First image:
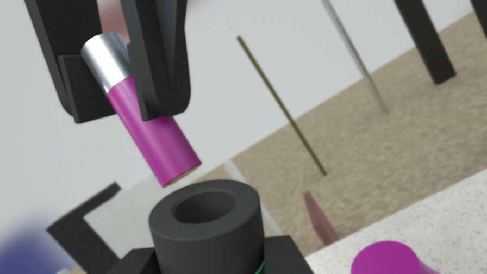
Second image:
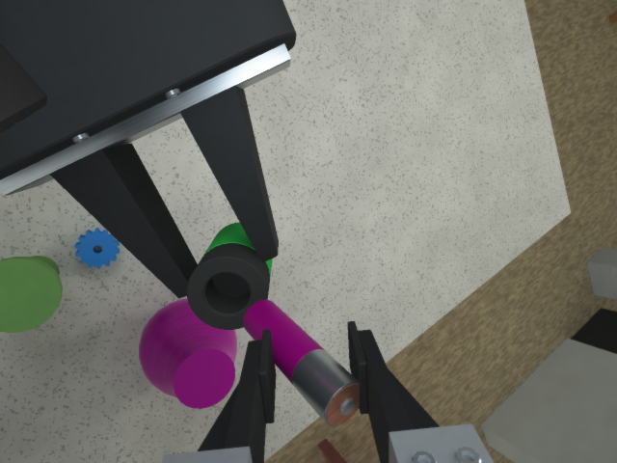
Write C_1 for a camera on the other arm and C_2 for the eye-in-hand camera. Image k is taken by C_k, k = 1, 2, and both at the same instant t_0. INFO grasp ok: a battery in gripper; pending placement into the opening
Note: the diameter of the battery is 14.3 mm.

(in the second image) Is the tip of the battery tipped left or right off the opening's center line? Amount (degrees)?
left, 32.3 degrees
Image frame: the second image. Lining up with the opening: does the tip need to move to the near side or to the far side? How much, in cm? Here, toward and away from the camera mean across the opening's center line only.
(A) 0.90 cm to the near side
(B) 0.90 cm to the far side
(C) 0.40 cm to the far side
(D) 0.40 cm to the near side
D
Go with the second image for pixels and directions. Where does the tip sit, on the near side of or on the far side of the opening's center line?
far side
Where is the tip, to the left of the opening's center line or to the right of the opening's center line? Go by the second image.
right
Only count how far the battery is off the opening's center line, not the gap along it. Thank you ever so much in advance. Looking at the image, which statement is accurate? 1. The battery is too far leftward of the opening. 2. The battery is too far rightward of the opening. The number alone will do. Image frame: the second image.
2
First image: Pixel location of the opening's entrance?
[204, 203]
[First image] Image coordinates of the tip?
[183, 176]
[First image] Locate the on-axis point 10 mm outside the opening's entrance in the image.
[198, 170]
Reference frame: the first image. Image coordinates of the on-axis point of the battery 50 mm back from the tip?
[102, 46]
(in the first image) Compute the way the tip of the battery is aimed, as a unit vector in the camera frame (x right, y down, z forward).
[0.54, 0.84, -0.08]
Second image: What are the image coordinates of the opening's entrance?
[227, 294]
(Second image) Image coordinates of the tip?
[260, 316]
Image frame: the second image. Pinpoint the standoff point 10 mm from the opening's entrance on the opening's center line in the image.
[223, 307]
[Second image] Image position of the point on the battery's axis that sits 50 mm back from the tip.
[345, 405]
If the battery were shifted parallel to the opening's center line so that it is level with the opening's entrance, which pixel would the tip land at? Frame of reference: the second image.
[260, 311]
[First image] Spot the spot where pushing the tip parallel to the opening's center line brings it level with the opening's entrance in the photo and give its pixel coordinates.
[185, 186]
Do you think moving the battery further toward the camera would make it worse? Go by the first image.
No
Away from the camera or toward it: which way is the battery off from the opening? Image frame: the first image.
away
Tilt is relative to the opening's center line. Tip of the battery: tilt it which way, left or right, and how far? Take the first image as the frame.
19.9° to the left
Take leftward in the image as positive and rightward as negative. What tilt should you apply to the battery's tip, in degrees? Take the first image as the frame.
19.9°
